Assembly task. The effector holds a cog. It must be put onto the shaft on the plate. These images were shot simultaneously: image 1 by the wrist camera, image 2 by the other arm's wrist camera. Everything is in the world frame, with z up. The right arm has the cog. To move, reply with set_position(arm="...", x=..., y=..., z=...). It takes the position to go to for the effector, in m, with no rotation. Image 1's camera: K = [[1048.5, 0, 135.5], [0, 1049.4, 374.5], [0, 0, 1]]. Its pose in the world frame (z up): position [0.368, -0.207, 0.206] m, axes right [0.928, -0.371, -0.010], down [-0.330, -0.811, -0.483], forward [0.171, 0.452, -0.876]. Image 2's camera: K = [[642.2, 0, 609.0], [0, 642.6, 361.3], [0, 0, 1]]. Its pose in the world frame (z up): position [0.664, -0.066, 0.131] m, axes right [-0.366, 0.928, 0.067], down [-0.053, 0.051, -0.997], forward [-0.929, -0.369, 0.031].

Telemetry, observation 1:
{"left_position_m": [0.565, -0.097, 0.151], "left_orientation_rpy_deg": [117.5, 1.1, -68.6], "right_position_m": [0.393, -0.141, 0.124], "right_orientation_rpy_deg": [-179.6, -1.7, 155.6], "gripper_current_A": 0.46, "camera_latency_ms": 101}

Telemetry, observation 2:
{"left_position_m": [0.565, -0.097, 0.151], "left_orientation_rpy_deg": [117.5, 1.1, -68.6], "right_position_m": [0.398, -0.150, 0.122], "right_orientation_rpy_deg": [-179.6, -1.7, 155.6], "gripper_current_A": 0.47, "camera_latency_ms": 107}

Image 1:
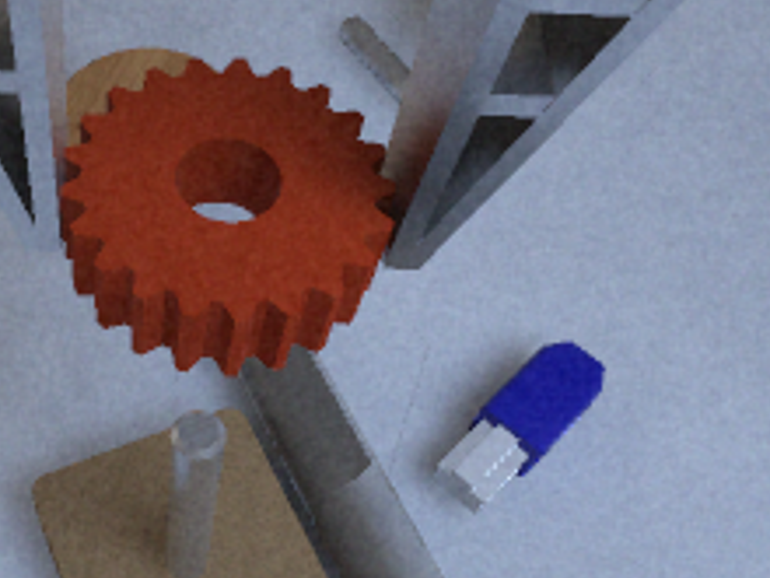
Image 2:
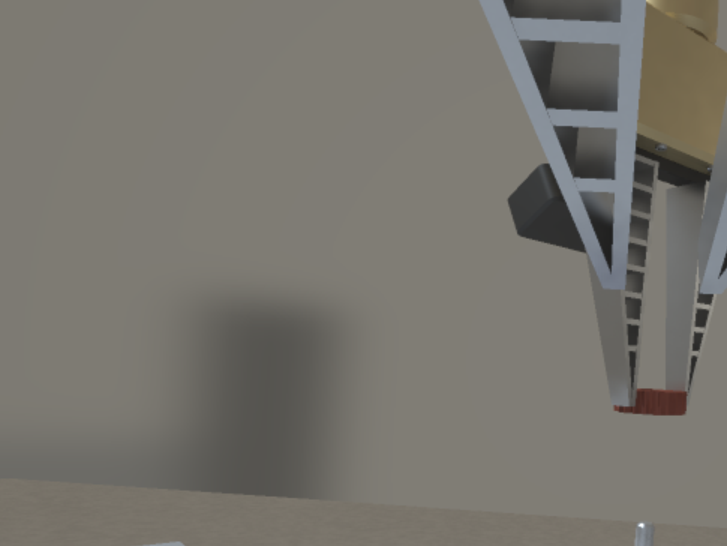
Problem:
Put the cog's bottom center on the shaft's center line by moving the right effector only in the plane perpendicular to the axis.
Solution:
set_position(arm="right", x=0.399, y=-0.149, z=0.122)
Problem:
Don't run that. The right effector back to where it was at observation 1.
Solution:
set_position(arm="right", x=0.393, y=-0.141, z=0.124)
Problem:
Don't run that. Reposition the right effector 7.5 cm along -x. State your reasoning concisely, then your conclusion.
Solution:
Now at [0.398, -0.150, 0.122]
Move by [-0.075, 0.000, 0.000]
x: 0.398 - 0.075 = 0.323
y: -0.150 + 0.000 = -0.150
z: 0.122 + 0.000 = 0.122
Answer: set_position(arm="right", x=0.323, y=-0.150, z=0.122)
